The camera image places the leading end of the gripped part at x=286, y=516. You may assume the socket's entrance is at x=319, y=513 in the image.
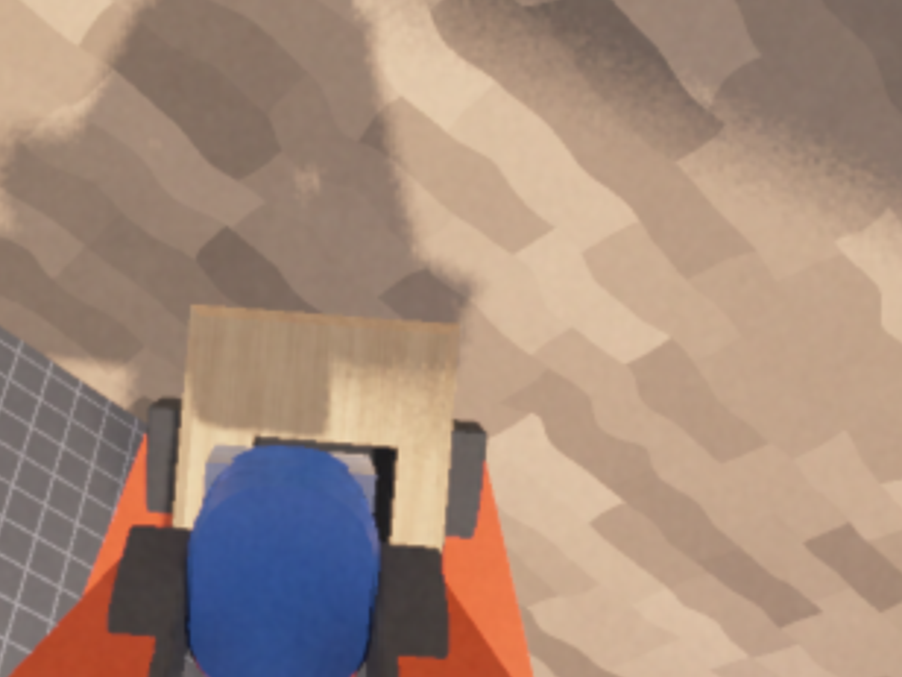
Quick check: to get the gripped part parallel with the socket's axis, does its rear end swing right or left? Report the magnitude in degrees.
Left, 1.1°

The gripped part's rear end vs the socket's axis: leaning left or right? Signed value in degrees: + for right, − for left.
+1.1

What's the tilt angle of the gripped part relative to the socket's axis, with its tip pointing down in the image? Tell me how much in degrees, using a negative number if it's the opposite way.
-8.6

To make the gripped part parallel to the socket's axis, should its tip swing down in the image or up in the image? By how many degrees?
Down, 8.6°

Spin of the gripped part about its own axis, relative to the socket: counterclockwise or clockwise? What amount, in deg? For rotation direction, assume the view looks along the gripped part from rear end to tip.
Counterclockwise, 0.1°

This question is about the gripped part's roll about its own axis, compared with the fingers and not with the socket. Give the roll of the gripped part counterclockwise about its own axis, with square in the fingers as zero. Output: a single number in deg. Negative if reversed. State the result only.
0.0

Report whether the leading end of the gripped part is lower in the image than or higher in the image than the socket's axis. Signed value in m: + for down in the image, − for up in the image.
-0.0007

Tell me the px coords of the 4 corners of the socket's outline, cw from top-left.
x=253, y=435, x=398, y=446, x=387, y=593, x=241, y=580

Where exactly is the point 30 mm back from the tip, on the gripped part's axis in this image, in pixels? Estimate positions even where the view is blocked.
x=282, y=573

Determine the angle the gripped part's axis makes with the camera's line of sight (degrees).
11.5°

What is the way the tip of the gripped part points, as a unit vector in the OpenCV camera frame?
[0.02, -0.13, 0.99]

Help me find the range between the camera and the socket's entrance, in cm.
17.3 cm

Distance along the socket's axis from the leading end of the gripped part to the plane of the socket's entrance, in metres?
Can't tell exactly when looking along the axis: probably 0.0120 to 0.0310 m. A side view would help.

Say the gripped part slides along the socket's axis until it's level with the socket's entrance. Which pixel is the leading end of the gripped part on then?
x=291, y=509

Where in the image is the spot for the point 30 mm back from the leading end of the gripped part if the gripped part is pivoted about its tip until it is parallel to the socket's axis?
x=276, y=531

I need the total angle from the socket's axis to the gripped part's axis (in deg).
8.6°
